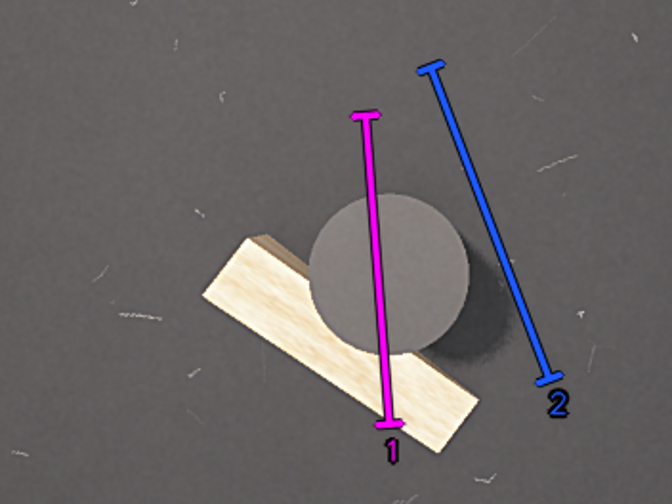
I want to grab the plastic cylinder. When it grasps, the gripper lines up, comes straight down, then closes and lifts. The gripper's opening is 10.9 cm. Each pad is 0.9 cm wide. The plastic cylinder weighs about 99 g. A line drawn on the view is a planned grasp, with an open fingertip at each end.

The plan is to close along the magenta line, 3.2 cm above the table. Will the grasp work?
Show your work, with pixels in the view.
Open fingertips: (365, 115) and (389, 424)
Way in: clear.
The fingers overlap it by 4.5 cm from their tips.
Width at the pads: 4.2 cm
Once gripped, the pads press on it about 5° from head-on.
Weight: about 99 g
Center of mass: (395, 258), 0.7 cm horizontally from the middle of where it's gripped
The pads can hold that.
Answer: Yes.
